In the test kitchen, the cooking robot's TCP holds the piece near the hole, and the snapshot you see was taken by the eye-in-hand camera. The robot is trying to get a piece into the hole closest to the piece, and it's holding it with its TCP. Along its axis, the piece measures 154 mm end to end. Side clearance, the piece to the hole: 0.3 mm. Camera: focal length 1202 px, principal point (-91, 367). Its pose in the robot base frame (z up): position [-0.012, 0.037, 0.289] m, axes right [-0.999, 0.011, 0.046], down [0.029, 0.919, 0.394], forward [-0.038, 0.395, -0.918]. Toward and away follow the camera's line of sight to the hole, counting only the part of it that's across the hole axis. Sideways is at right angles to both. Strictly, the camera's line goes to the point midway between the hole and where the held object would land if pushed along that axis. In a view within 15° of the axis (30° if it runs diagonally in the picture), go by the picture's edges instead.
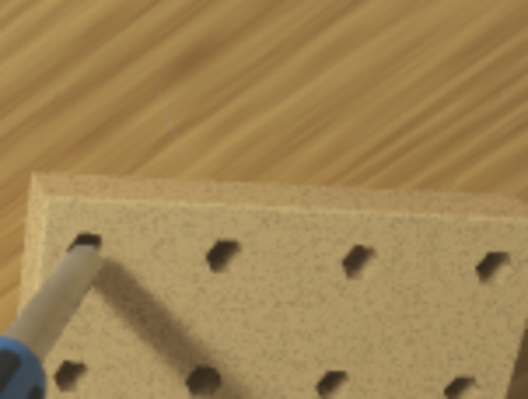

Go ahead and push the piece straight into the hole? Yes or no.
No. Tilt the piece's back end 15° right and 14° to the far side, pivoting on its tip. Turn it 4° clockwise, as seen from its back end. Move the piece 1.6 mm right. Then slide it straight in.
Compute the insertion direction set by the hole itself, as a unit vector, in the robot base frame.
[0.00, 0.00, -1.00]
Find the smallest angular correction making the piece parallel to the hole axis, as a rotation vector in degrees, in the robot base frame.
[-4, -20, 0]
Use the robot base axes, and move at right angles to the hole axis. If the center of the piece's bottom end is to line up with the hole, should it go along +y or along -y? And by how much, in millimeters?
-y, 1.1 mm
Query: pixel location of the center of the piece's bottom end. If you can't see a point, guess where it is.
(85, 261)
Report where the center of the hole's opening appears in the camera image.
(87, 250)
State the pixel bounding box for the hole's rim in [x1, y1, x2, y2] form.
[67, 233, 106, 268]
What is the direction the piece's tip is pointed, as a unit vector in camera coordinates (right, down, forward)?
[0.30, -0.32, 0.90]
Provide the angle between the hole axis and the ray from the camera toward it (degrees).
21°
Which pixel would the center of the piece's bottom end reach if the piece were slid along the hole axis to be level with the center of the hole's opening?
(81, 255)
